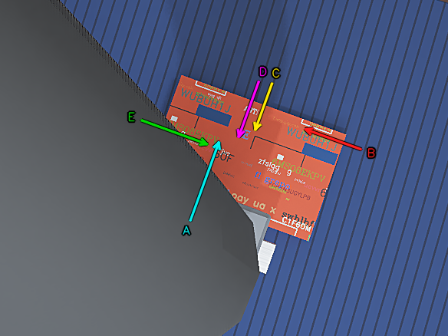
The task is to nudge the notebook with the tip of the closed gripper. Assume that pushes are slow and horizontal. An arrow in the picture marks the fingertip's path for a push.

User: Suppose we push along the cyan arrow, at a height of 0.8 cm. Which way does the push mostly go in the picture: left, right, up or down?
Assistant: up

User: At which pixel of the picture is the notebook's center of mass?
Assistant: (244, 158)

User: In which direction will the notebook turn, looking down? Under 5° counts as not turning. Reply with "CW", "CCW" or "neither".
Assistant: CW
